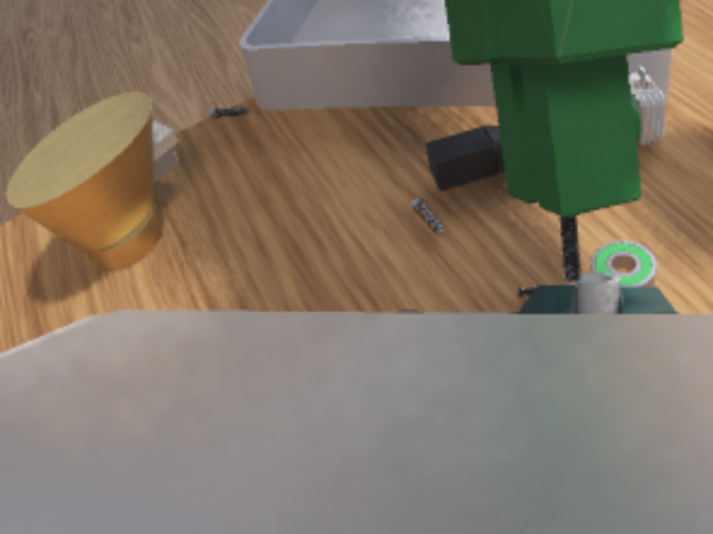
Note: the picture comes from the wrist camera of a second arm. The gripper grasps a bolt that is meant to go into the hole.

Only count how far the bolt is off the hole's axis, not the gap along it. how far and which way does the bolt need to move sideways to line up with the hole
4.1 mm right
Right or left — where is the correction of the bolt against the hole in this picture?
Right
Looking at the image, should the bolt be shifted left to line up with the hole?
No
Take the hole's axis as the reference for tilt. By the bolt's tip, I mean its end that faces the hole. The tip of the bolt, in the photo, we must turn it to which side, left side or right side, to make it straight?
left
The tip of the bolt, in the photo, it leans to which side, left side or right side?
right
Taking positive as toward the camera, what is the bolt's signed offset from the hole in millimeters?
+2.3 mm
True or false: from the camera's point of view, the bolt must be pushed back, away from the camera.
True
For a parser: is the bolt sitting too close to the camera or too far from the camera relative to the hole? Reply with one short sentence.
It is too close to the camera.
